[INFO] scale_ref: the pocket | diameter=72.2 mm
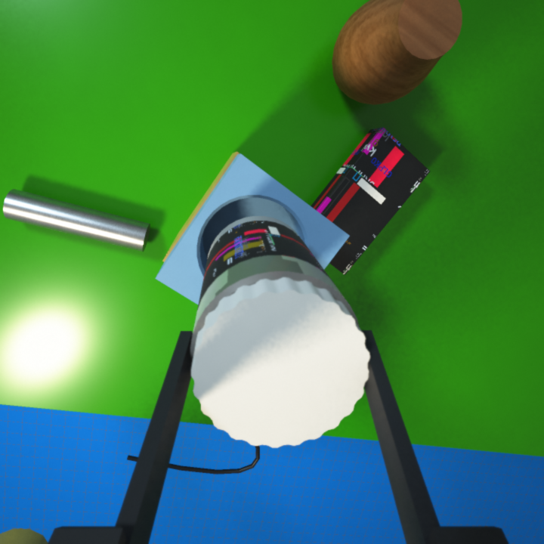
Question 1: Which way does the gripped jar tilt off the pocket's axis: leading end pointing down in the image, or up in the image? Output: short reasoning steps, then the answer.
Leading end at x=258, y=265
50 mm back along its center line: x=264, y=294
If it were straight, that would be at x=266, y=290
The difference has a component of 3.5 px down in the image
At about 1.88 px/mm, that's 3.5 / 1.88 = 1.9 mm
Its back end leans asin(1.9 / 50) = 2° that way, so its leading end points up in the image
Answer: up
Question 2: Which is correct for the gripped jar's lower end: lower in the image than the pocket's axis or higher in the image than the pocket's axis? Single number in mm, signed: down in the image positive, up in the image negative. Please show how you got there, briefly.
Leading end at x=258, y=265, pocket at x=253, y=251
Gap along the axis ≈ 23.8 mm
Pushed straight in, it lands at x=254, y=256
Its miss has a component of 4.6 px down in the image
Scale that way ≈ 1.43 px/mm
Offset = 4.6 / 1.43 = 3.2 mm
Answer: 3.2
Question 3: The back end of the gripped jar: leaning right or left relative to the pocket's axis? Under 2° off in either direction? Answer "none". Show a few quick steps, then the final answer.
Leading end at x=258, y=265
50 mm back along its center line: x=264, y=294
If it were straight, that would be at x=266, y=290
The difference has a component of 2.4 px left
At about 1.98 px/mm, that's 2.4 / 1.98 = 1.2 mm
Its back end leans asin(1.2 / 50) = 1° that way, so its leading end points right
Answer: none
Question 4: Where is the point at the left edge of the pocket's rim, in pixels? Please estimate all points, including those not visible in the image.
x=199, y=253
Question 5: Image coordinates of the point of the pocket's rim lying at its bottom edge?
x=254, y=301
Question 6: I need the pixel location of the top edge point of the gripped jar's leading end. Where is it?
x=257, y=218
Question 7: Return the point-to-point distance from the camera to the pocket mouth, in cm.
27.0 cm
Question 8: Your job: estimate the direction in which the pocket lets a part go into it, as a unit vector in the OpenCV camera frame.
[-0.12, -0.27, 0.95]
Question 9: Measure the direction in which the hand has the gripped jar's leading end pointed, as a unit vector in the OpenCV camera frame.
[-0.10, -0.31, 0.95]
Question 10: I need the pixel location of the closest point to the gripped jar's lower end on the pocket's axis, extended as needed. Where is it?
x=256, y=260
